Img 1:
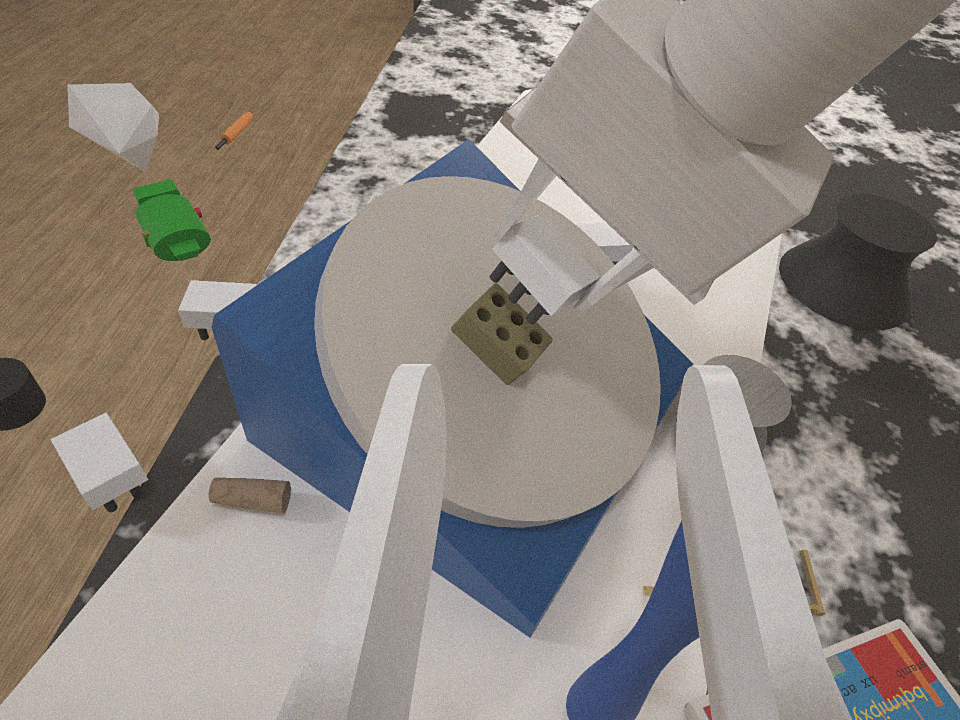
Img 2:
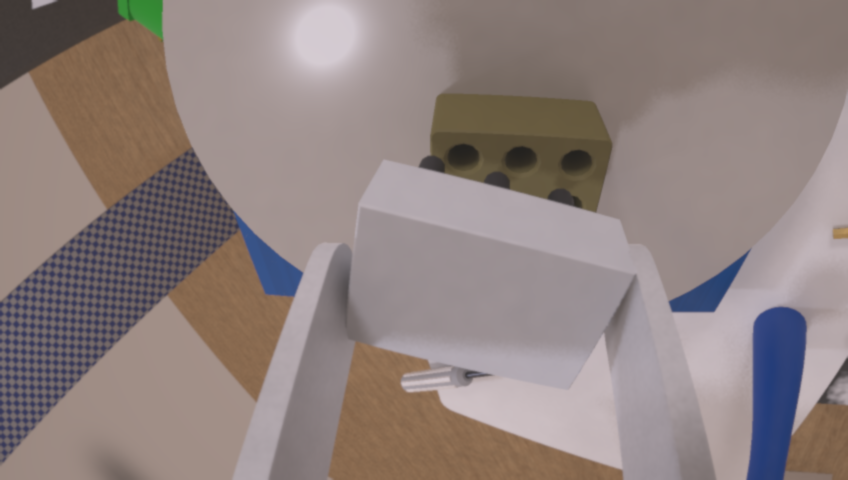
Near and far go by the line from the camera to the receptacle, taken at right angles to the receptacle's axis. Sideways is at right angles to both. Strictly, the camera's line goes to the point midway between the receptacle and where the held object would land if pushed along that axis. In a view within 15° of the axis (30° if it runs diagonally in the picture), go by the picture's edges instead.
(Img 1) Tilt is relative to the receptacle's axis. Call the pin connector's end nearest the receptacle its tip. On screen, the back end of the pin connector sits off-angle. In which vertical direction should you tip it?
Down
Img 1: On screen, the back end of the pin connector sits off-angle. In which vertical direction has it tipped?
Up
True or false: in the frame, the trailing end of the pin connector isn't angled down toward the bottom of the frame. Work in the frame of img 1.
True
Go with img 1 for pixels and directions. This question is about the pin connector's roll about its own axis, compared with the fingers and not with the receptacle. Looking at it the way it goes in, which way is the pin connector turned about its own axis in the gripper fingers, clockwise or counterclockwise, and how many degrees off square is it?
14° clockwise
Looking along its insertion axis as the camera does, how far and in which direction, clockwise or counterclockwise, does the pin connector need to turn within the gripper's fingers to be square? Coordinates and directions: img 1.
It needs to turn 14° counterclockwise in the fingers.
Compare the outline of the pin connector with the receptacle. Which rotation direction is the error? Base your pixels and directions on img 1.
Clockwise
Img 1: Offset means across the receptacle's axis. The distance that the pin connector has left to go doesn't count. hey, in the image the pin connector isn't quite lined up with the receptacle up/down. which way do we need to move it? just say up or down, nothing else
down
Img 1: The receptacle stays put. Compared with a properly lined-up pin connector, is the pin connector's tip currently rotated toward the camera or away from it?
The tip is rotated 10° toward the camera.
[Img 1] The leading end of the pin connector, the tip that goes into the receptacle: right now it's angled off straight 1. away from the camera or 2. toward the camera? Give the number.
2
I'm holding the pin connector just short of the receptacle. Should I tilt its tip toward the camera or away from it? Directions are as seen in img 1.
Away from the camera.
